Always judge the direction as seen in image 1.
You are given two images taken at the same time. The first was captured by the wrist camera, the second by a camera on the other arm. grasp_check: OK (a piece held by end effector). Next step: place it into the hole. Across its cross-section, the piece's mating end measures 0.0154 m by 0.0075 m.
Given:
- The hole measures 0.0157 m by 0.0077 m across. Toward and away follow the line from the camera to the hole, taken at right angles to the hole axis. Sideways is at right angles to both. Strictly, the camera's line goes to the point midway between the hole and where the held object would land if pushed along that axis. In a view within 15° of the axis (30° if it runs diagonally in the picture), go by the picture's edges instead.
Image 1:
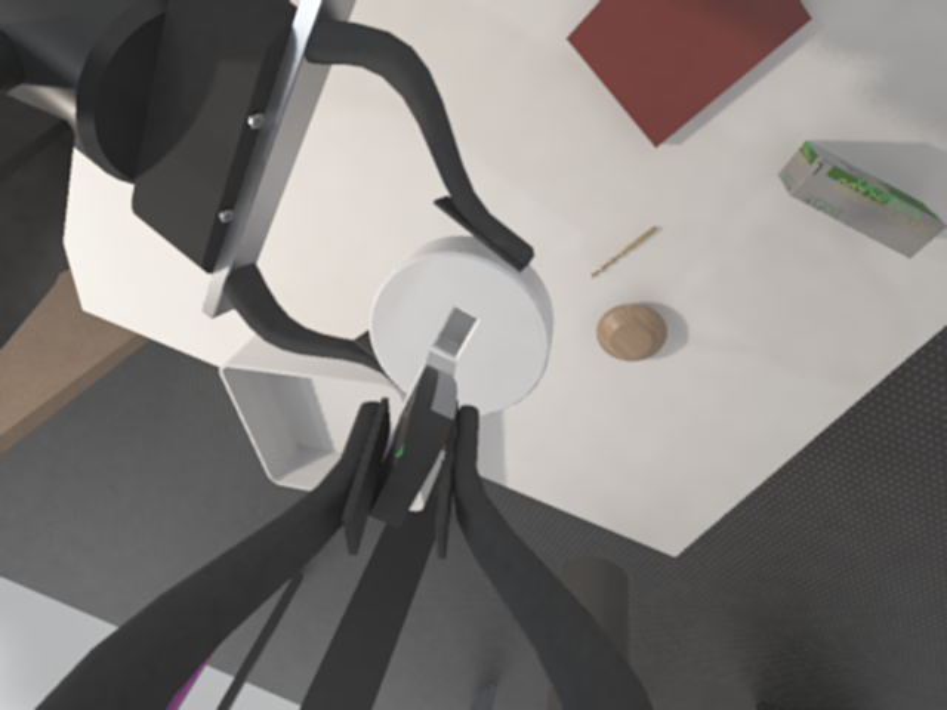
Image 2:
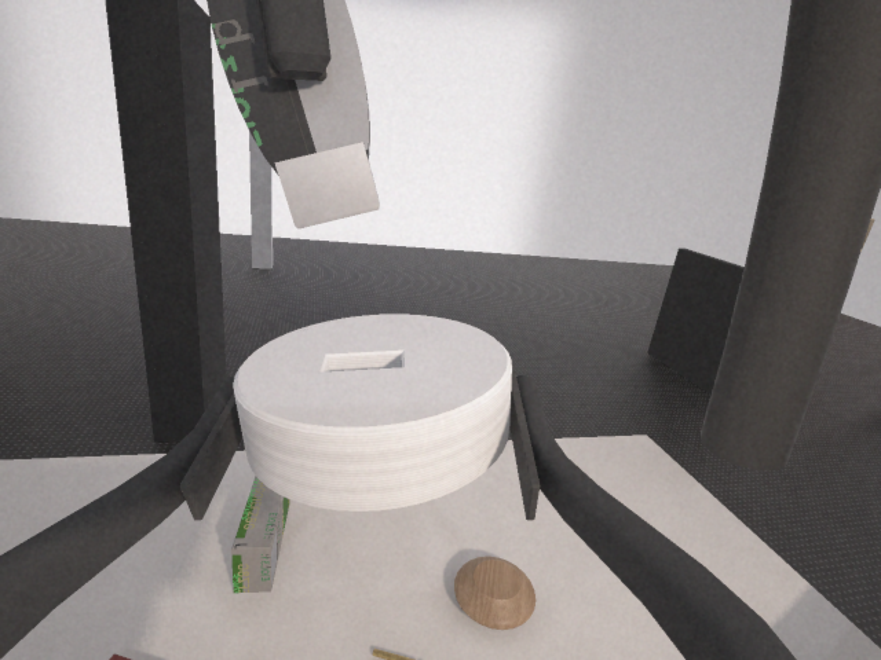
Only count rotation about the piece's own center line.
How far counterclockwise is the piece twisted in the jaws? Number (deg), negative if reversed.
-25

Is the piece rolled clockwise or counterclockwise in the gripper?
Clockwise
